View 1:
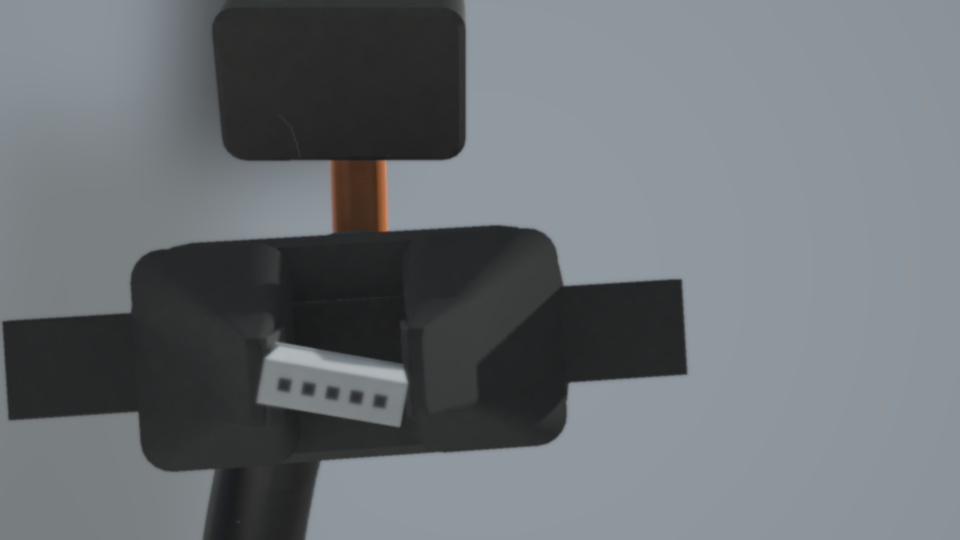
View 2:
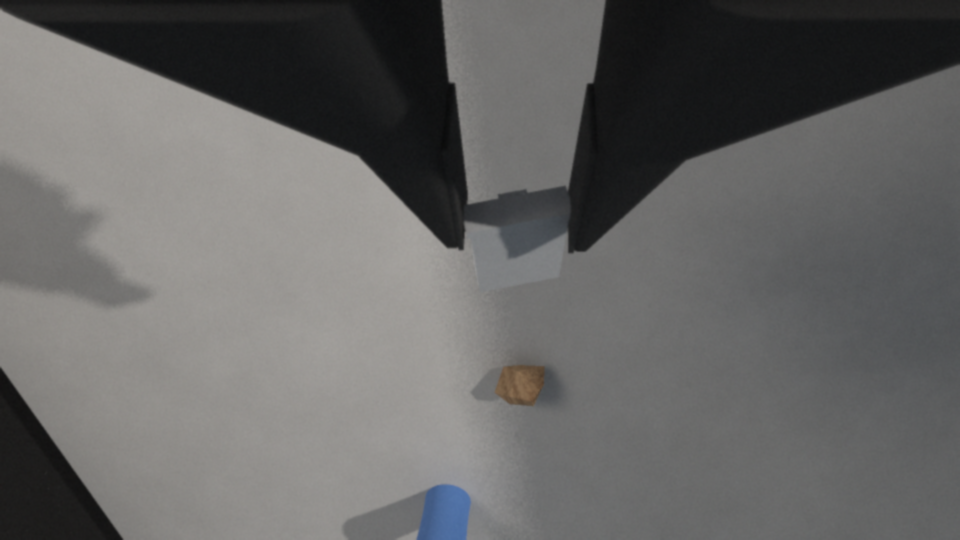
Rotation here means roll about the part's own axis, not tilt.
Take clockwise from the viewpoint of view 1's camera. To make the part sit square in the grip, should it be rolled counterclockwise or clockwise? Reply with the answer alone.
counterclockwise
